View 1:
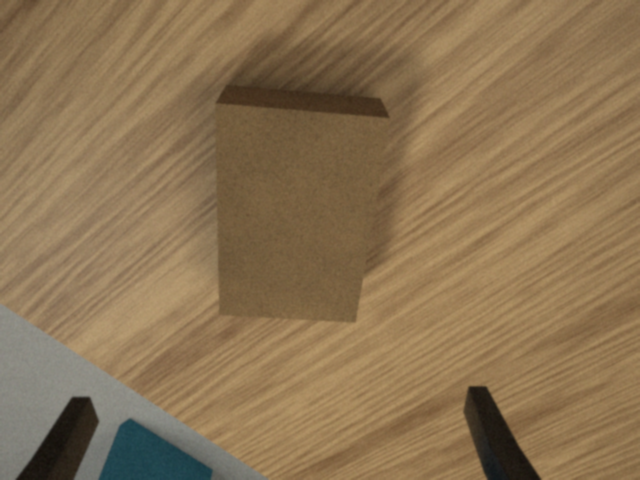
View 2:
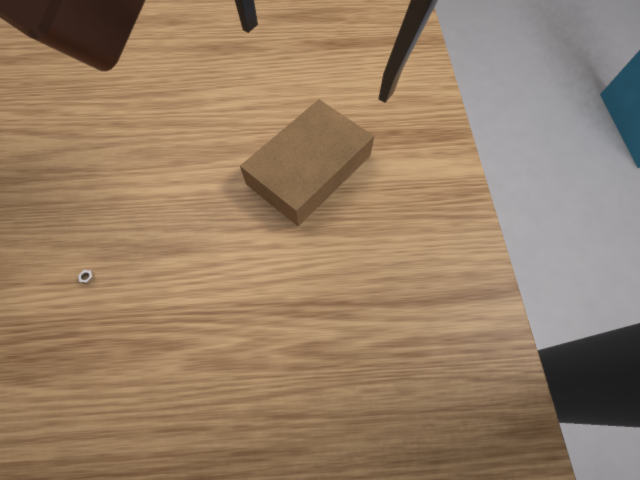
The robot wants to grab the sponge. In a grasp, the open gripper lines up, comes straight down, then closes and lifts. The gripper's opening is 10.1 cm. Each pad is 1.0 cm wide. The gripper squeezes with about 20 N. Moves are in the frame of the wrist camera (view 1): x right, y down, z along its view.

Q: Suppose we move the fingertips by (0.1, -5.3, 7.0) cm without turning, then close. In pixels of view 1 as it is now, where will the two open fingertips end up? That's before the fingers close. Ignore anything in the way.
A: (176, 223) and (418, 218)

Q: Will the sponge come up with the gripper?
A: Yes.

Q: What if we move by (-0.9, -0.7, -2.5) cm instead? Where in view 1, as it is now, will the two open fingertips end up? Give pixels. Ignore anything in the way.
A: (0, 417) and (459, 404)

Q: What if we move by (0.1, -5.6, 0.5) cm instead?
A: (106, 205) and (463, 198)

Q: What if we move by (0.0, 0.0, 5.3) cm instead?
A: (159, 360) and (423, 353)

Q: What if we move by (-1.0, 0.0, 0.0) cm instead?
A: (59, 409) and (430, 399)

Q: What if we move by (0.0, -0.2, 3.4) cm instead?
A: (141, 368) and (435, 361)

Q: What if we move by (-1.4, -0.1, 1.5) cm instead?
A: (70, 387) and (403, 378)
